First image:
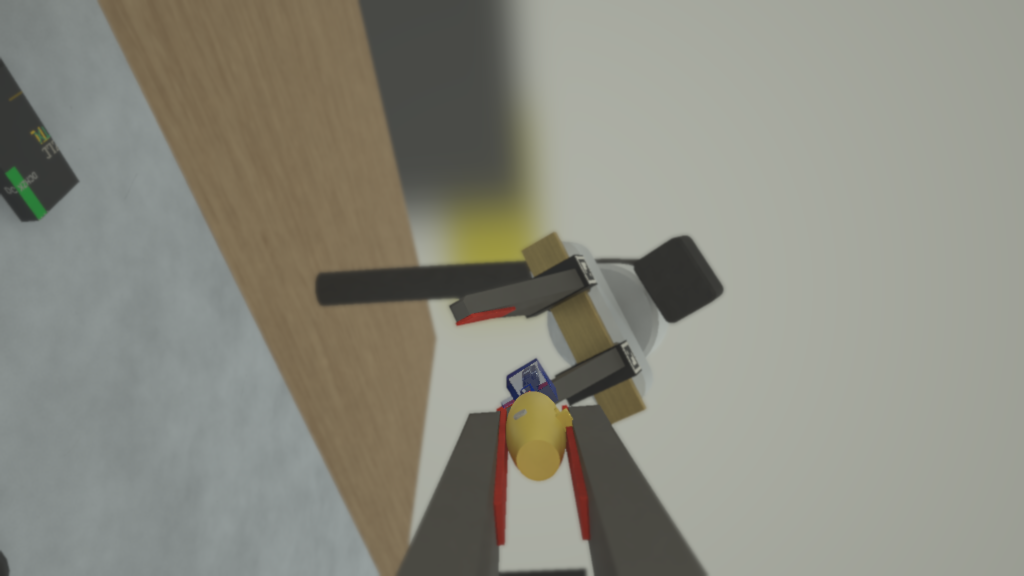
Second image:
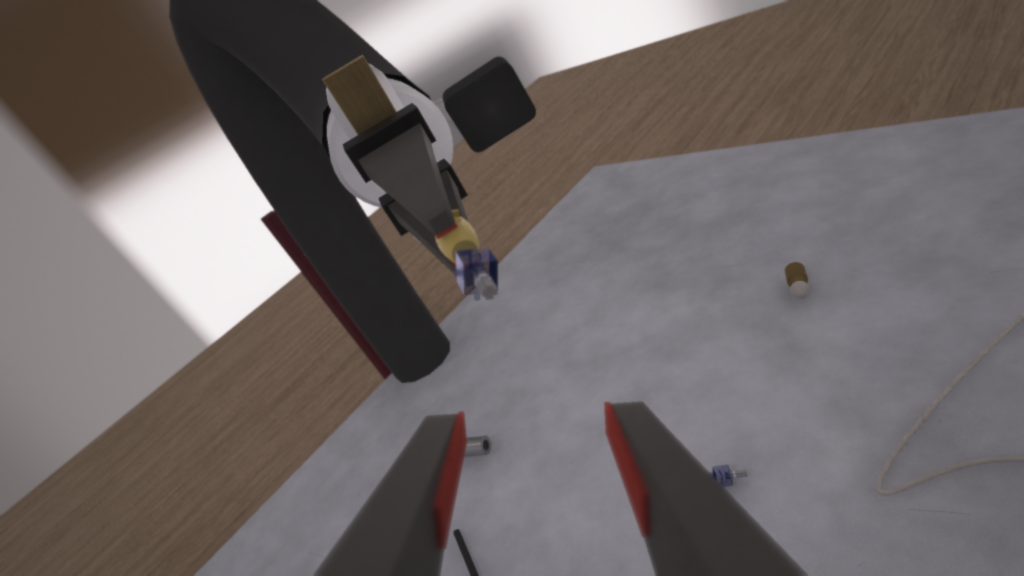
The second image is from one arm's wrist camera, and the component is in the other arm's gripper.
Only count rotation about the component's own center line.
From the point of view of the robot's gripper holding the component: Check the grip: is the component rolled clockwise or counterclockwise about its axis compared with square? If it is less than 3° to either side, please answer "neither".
Counterclockwise

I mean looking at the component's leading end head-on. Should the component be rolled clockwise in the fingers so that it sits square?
No

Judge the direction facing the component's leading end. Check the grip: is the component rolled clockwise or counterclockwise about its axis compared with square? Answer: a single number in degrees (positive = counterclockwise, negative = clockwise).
-27
